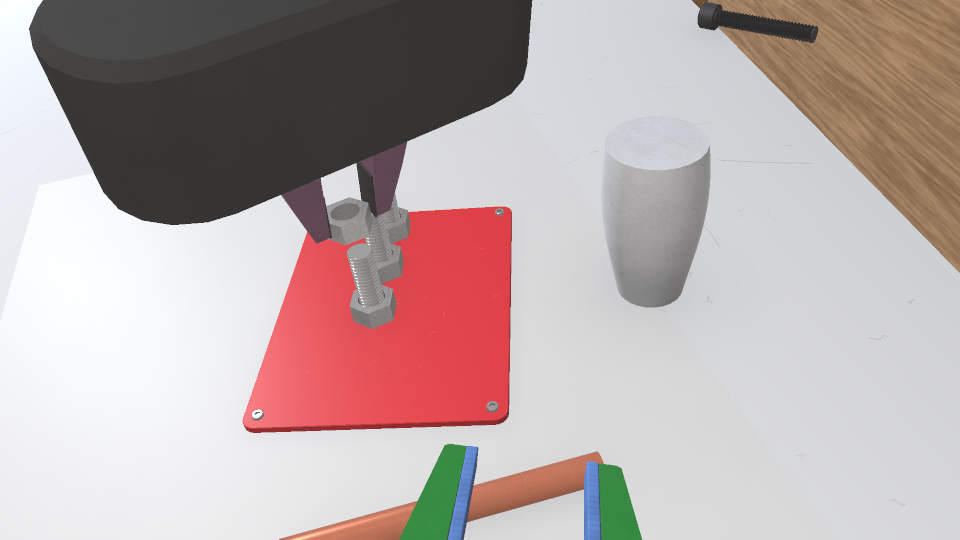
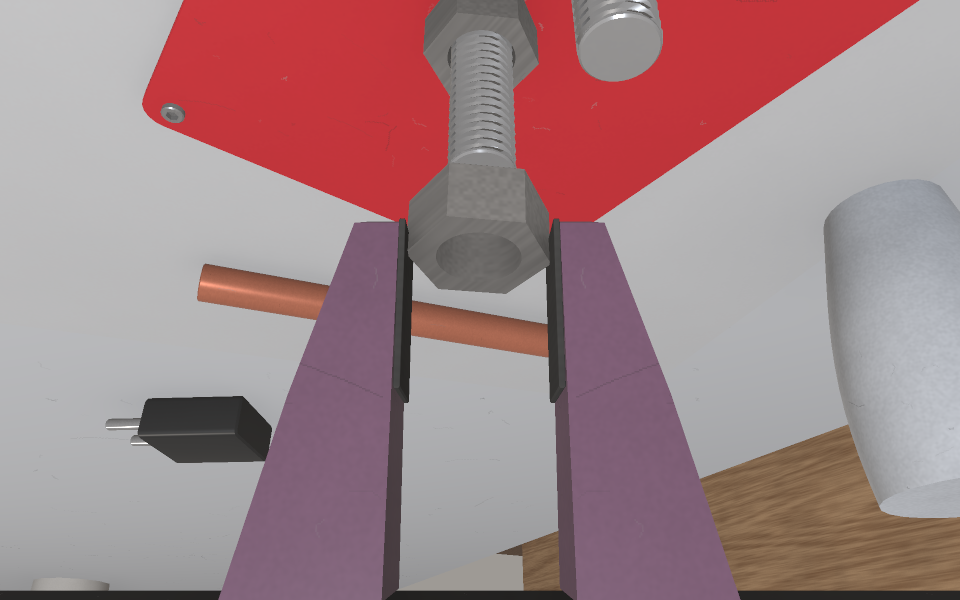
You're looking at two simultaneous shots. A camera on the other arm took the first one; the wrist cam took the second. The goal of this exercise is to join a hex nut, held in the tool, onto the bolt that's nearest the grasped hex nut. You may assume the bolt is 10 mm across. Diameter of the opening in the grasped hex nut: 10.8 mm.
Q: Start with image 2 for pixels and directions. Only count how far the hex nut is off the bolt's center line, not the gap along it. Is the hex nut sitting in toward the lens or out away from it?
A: in

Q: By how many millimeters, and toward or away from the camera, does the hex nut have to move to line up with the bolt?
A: 3.2 mm away from the camera.
